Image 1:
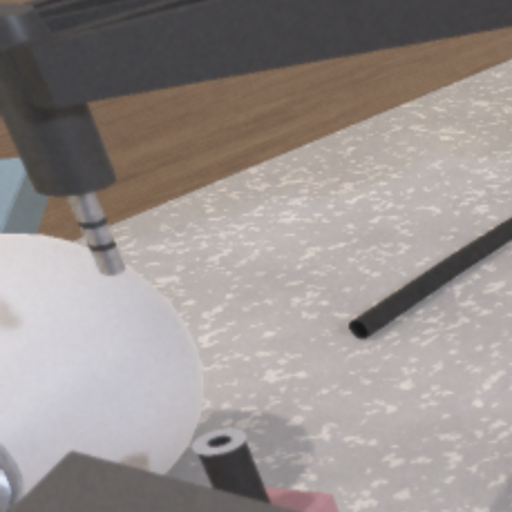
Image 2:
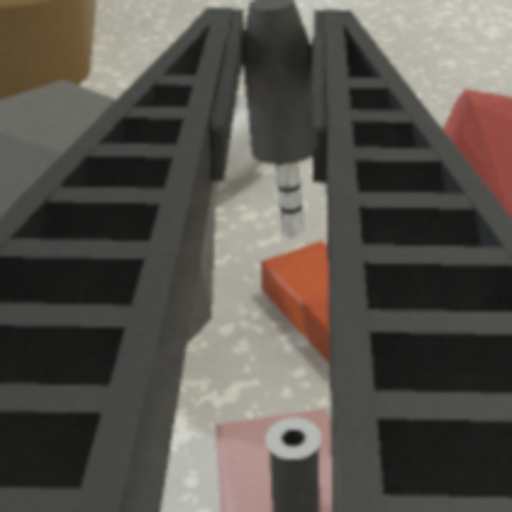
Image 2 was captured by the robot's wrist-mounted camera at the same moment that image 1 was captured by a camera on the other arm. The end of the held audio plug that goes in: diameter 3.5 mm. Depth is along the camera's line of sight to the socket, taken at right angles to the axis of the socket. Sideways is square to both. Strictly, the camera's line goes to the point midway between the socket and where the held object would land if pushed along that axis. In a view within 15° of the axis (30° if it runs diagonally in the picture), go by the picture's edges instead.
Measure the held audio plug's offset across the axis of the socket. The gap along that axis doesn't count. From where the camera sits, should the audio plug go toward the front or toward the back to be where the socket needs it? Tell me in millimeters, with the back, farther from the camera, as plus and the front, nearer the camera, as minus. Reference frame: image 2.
-4.5 mm
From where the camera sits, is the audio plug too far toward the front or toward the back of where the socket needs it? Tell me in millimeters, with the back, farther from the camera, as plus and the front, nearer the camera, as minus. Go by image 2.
+4.5 mm
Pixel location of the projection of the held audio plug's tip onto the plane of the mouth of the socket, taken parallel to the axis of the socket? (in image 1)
(194, 453)
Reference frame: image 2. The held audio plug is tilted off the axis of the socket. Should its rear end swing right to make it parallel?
yes
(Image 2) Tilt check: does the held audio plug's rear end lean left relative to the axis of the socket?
yes
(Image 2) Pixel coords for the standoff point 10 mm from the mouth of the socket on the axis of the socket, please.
(291, 382)
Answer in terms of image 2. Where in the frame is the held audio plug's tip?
(293, 233)
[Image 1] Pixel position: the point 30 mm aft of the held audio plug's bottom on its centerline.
(26, 66)
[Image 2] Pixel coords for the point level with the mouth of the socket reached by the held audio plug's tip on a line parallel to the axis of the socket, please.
(300, 417)
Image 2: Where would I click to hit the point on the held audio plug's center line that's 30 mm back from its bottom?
(276, 47)
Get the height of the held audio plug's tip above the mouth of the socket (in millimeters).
32.4 mm
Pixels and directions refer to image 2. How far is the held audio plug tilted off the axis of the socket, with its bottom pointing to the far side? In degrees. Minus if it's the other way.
-1
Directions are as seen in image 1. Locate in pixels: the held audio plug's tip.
(114, 272)
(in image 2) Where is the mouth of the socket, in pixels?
(293, 438)
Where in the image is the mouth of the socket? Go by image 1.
(219, 441)
